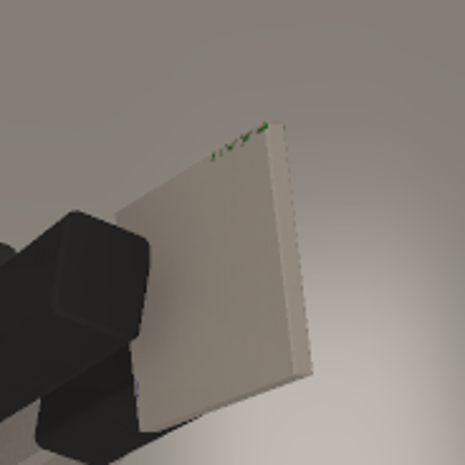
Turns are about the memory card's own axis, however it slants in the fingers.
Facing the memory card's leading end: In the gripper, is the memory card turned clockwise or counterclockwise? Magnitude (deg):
counterclockwise, 20°
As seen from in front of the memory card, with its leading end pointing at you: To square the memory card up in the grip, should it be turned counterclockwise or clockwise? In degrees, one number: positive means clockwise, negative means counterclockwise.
+20
